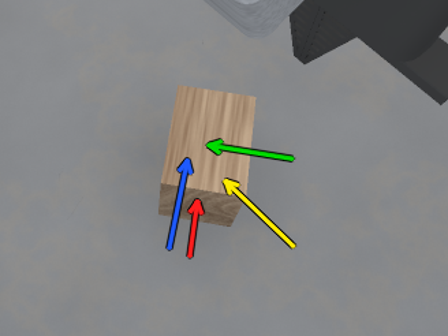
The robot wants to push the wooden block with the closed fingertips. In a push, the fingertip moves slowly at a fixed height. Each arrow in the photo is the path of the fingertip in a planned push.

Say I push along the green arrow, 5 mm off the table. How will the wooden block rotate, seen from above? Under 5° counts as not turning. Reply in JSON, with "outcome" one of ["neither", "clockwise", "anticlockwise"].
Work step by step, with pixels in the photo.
The push goes from (291, 158) to (209, 145).
In the photo, it goes mostly left.
The center of mass is at (205, 158). Projected to the push's height, it's at (201, 171).
The push's line passes above the center of mass.
Pushing left, above the center of mass, turns it counterclockwise.
Answer: {"outcome": "anticlockwise"}
